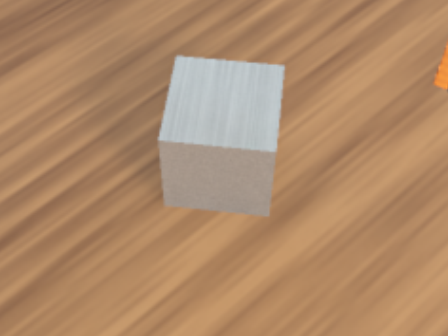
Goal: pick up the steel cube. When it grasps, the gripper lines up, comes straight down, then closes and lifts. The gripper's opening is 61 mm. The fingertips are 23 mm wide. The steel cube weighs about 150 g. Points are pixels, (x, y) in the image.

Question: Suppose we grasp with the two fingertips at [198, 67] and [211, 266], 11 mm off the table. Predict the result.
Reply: It's held firmly, and lifts cleanly.
